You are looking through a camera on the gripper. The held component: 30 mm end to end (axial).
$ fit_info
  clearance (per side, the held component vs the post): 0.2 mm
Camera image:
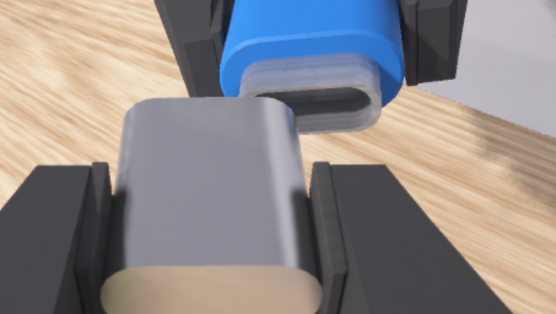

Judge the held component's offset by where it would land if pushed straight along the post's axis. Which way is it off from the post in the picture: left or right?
Left

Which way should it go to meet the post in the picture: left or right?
Right

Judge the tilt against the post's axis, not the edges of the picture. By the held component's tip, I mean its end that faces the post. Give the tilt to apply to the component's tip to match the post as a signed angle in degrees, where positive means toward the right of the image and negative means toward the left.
+8°

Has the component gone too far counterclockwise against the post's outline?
No

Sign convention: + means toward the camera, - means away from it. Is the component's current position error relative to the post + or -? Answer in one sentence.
The error is +.

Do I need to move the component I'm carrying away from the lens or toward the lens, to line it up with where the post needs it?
I need to move it away from the lens.

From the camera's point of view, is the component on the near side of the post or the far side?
The near side.
